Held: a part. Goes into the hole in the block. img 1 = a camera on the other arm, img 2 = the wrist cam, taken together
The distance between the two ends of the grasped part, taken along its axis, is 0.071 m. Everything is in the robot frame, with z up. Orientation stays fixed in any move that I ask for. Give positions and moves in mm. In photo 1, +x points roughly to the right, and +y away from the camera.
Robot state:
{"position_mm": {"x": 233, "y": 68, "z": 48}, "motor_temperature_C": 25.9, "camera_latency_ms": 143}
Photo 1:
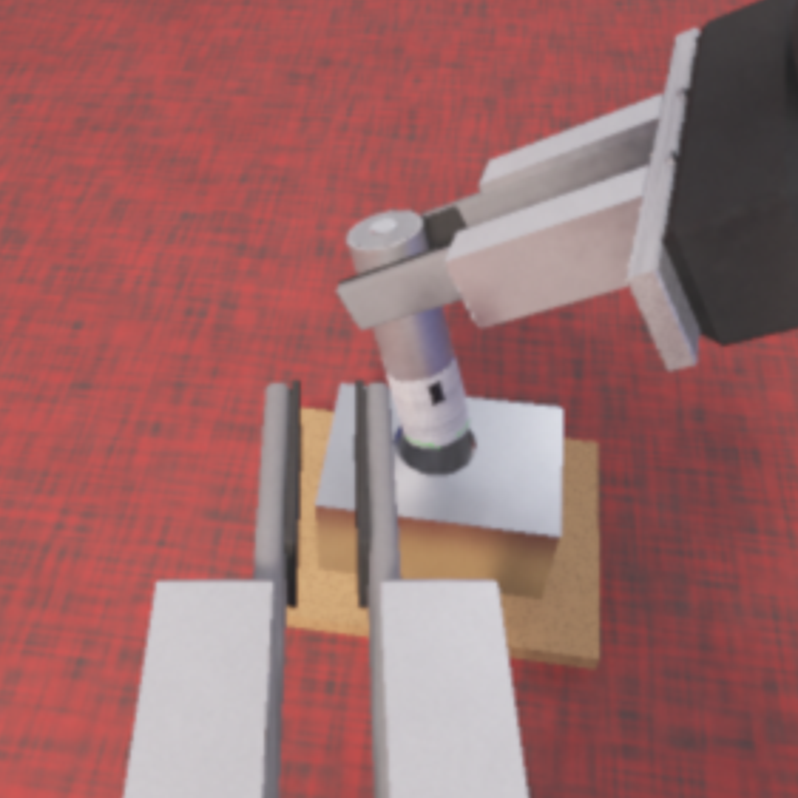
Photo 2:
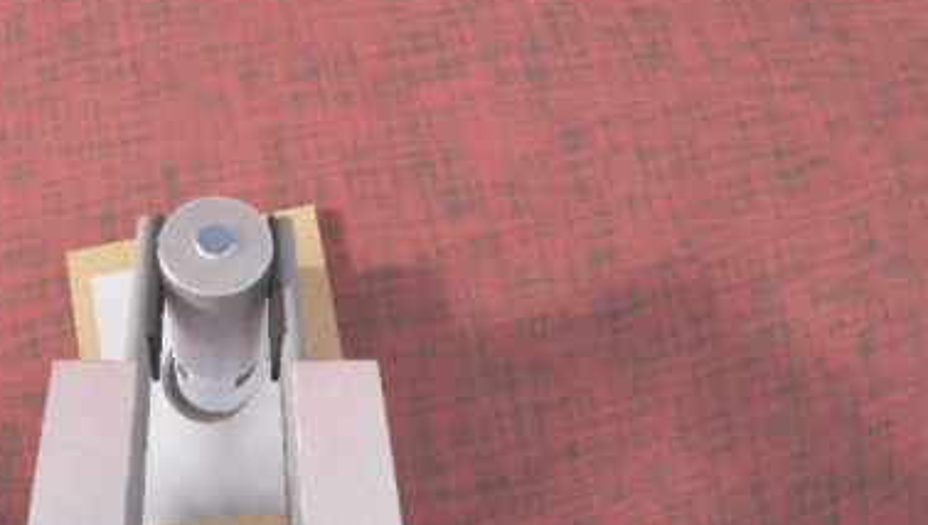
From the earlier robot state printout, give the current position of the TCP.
{"x": 233, "y": 68, "z": 48}
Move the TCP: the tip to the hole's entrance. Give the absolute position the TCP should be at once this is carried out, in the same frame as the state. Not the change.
{"x": 232, "y": 65, "z": 43}
